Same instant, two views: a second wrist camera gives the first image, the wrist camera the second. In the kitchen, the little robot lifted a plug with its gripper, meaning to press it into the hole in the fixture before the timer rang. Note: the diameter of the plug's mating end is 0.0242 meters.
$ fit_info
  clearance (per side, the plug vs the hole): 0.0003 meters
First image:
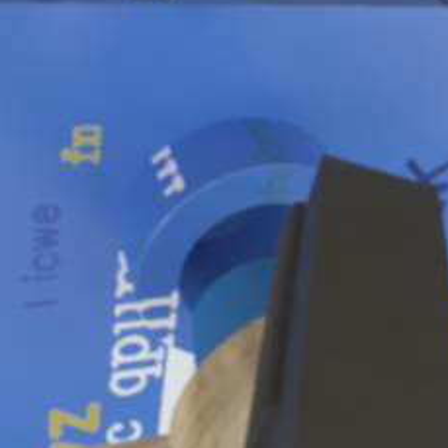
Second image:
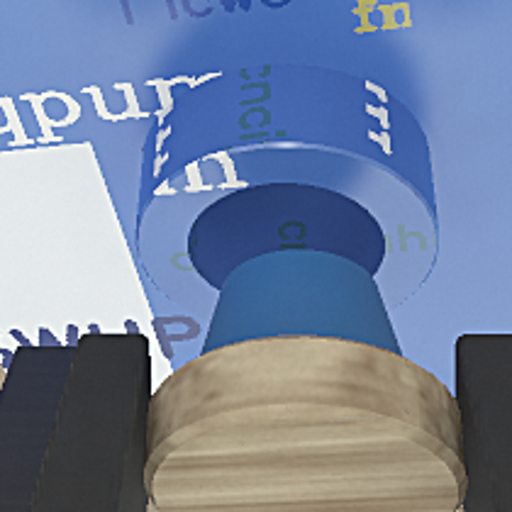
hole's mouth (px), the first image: (258, 269)
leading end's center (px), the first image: (254, 309)
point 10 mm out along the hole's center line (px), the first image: (279, 313)
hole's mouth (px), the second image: (285, 248)
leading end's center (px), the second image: (299, 296)
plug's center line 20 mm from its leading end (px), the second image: (302, 453)
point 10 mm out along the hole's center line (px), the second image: (286, 313)
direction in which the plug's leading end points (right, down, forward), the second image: [0.06, -0.71, 0.70]
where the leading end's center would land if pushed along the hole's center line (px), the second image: (298, 224)
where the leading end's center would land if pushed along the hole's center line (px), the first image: (233, 260)
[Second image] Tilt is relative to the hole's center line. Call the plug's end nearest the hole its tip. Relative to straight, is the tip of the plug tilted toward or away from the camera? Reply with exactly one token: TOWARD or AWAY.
TOWARD
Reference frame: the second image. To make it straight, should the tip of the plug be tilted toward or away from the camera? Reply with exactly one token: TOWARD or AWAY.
AWAY
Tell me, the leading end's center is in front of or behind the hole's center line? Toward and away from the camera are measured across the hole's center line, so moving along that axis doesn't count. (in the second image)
in front
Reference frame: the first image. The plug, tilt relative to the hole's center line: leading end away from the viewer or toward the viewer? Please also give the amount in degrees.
toward, 1°
